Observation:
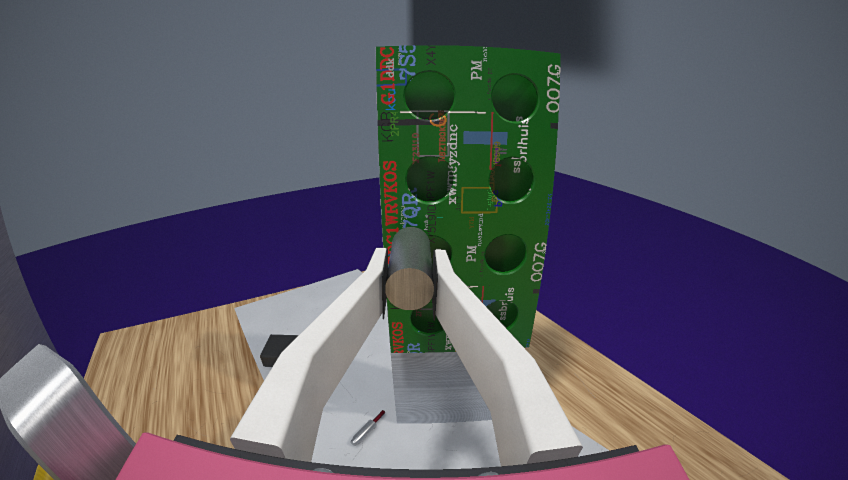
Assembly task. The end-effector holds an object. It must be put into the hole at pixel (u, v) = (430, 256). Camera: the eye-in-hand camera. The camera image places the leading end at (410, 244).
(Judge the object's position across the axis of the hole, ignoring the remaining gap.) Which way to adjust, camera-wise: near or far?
Far.

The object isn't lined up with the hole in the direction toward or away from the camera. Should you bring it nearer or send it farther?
Farther

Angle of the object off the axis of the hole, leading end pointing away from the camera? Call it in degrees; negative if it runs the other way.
1

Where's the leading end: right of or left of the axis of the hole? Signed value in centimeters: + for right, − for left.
-1.13

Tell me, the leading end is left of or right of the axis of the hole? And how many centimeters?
left, 1.13 cm

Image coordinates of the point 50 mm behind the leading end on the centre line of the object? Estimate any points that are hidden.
(409, 288)

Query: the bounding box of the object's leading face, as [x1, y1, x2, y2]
[392, 226, 429, 261]

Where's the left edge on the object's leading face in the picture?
(392, 245)

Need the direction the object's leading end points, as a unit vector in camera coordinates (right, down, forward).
[-0.02, -0.38, 0.92]

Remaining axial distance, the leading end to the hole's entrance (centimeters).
1.02 cm

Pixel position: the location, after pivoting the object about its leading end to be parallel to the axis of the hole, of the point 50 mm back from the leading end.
(409, 289)

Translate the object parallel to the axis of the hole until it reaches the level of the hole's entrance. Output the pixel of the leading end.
(411, 237)
